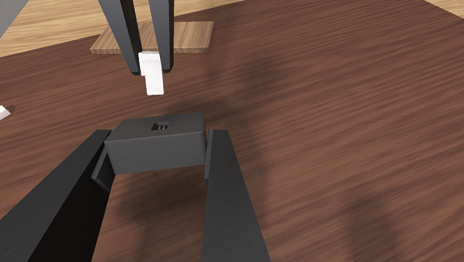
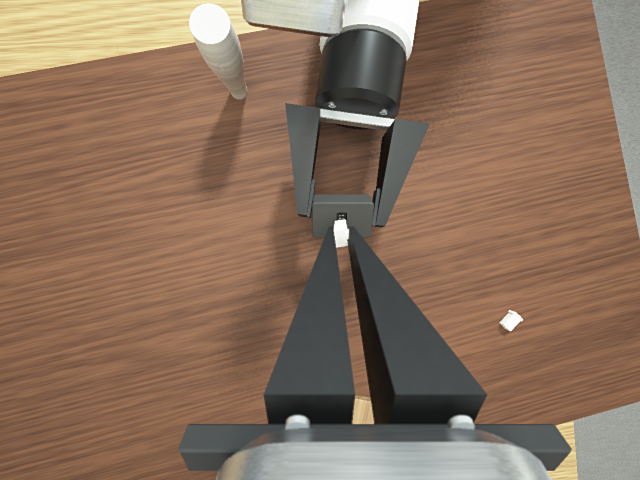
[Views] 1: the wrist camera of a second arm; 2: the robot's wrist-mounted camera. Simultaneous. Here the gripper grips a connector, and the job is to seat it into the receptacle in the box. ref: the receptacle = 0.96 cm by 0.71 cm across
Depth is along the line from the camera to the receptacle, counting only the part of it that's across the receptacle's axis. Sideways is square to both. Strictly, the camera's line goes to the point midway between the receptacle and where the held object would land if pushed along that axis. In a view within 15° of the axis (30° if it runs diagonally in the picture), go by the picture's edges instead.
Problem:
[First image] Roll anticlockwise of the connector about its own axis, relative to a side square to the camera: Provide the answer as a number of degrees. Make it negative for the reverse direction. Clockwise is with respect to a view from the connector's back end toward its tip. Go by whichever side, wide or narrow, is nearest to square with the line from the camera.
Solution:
2

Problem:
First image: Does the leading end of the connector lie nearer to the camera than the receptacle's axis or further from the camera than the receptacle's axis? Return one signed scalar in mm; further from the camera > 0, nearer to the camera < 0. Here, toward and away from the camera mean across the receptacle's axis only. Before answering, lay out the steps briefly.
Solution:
The first image: tip at (155, 92), receptacle at (160, 125)
The second image: tip at (341, 226), receptacle at (341, 219)
Let g be the gap along the axis, d the offset away from the first image's camera, and s the offset to the right in the first image
s ≈ 0.8 mm
In the first image it looks 14.1 mm out along the axis: 0.93 g + 0.36 d = 14.1
In the second image it looks 4.6 mm out along the axis: 0.42 g + 0.91 d + 0.04 s = 4.6
Solving: g = 16.1 mm, d = -2.4 mm
Answer: -2.4

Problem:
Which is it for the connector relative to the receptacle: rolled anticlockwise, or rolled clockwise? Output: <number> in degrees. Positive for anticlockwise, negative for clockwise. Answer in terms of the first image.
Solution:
13

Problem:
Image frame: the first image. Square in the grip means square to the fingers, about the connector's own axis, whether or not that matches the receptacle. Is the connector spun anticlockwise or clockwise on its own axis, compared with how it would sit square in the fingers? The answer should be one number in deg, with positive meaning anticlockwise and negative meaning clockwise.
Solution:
13

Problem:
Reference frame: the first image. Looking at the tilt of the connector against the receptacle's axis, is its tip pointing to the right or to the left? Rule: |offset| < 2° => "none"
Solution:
Left

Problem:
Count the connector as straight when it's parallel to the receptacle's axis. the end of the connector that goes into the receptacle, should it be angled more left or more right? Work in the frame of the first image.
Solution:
right
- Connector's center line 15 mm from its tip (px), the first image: (151, 54)
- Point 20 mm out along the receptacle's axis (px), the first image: (151, 81)
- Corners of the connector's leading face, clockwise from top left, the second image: (334, 221), (345, 219), (347, 232), (337, 233)
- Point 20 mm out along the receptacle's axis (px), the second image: (343, 232)
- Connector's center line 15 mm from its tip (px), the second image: (340, 238)
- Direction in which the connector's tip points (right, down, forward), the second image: [0.10, -0.48, 0.87]
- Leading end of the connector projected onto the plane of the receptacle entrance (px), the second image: (339, 216)
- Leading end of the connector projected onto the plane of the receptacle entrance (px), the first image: (162, 127)
